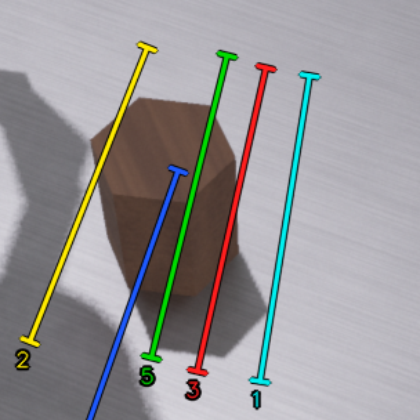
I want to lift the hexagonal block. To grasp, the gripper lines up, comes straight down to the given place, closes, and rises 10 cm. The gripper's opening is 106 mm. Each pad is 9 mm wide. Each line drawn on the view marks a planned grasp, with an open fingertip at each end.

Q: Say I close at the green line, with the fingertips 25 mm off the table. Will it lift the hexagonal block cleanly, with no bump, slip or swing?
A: Yes
